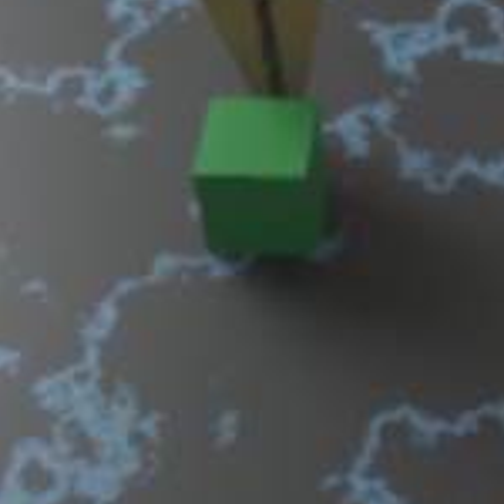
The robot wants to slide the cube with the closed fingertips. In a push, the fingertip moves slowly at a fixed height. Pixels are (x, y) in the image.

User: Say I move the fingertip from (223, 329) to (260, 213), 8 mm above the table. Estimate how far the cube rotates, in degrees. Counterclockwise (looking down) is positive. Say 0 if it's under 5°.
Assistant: 0
